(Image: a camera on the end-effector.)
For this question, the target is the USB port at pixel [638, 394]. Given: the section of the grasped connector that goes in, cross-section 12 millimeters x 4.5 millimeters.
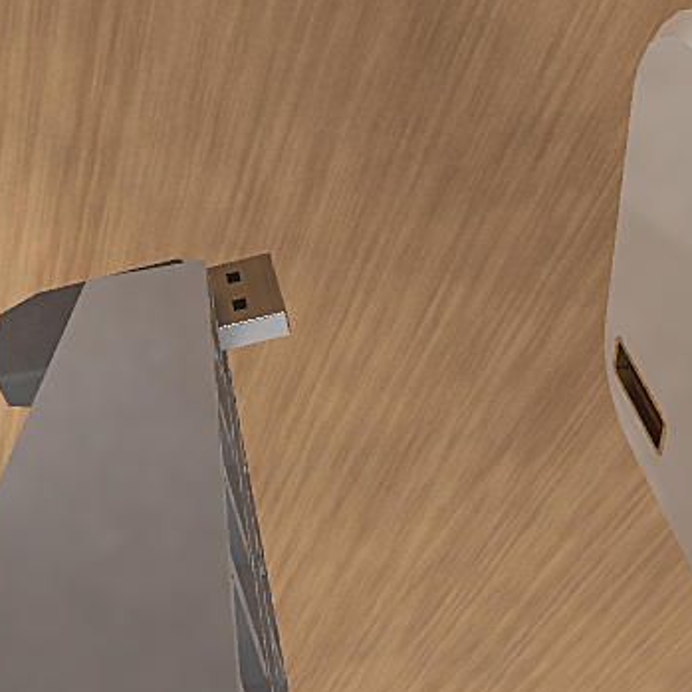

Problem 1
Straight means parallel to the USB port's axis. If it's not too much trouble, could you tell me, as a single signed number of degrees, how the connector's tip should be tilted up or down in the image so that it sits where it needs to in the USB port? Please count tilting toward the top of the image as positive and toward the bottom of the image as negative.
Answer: -4°
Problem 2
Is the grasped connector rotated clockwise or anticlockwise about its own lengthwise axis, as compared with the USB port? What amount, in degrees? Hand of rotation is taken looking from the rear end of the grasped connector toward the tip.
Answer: Clockwise, 2 degrees
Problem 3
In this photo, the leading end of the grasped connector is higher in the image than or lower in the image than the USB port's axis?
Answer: Higher
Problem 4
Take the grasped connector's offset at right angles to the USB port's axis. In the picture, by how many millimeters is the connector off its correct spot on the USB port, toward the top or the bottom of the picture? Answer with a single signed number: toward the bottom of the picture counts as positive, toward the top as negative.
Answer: -20 mm
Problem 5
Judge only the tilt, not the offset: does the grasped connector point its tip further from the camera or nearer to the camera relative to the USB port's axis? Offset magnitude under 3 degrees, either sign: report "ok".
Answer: ok
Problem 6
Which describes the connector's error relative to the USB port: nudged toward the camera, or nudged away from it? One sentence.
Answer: It's nudged away from the camera.
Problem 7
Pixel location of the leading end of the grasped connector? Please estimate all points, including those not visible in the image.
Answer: [280, 292]
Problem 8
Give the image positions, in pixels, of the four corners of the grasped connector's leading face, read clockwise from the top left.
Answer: [269, 251], [286, 312], [291, 335], [274, 274]
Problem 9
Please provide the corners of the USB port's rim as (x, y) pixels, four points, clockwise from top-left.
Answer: [619, 340], [664, 422], [658, 451], [615, 369]
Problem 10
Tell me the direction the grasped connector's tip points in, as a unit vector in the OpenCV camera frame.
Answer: [0.97, -0.24, -0.02]
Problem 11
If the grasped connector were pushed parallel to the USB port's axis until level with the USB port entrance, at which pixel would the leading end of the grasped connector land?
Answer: [570, 242]
